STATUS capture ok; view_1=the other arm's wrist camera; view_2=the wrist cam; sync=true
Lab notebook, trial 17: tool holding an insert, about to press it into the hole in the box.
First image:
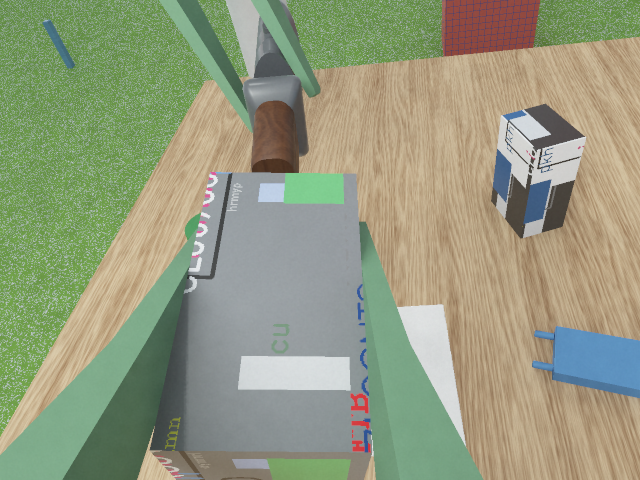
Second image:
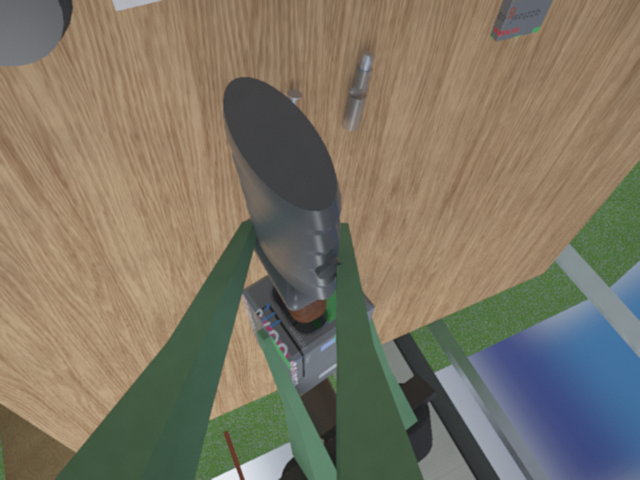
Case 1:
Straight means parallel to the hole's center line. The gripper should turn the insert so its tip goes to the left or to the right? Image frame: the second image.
So the tip goes to the left.

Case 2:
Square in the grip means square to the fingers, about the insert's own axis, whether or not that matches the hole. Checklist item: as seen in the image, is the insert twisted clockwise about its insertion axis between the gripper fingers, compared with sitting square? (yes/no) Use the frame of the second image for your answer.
No

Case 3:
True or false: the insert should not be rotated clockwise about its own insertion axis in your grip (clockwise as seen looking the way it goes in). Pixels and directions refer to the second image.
False

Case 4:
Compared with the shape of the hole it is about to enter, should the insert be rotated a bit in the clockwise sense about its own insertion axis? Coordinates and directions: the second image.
No

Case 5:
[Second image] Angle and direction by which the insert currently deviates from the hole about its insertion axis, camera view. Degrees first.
4.7° clockwise
